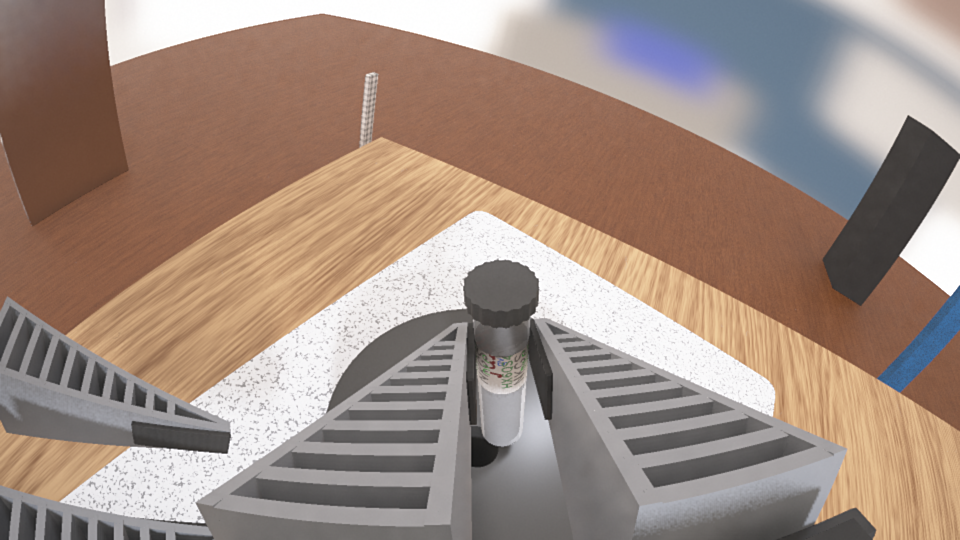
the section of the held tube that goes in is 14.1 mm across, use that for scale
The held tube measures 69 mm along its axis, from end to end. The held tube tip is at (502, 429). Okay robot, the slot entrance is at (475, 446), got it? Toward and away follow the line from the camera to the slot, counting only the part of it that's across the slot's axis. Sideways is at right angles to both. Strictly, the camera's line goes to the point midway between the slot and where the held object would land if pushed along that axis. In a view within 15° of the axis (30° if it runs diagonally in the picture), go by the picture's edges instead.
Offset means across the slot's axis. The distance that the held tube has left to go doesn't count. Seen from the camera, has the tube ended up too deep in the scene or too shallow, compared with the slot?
Too deep
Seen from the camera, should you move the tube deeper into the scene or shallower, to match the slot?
Shallower
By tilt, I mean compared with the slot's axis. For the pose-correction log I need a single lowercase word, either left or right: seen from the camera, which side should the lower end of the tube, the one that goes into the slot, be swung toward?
left
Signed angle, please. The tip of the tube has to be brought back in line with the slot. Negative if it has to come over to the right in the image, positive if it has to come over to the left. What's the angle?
12.8°
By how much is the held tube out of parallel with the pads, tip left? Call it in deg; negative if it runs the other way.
0.0
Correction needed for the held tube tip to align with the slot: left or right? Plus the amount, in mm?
6 mm left
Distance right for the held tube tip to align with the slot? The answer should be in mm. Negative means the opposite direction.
-6
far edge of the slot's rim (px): (484, 428)
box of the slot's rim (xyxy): [452, 425, 498, 467]
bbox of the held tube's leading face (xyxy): [483, 414, 520, 445]
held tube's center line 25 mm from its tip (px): (502, 390)
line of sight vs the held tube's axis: 28.4°
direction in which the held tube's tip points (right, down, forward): [0.04, 0.75, 0.65]
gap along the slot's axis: 4 mm
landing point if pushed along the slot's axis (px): (499, 434)
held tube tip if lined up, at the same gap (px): (477, 441)
